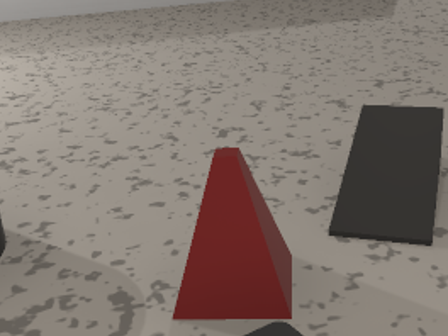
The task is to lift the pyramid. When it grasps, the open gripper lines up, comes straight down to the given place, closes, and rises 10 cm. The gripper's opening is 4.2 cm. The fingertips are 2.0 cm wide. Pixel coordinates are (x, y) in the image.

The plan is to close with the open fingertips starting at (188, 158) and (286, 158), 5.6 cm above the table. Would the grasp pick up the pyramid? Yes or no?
Yes
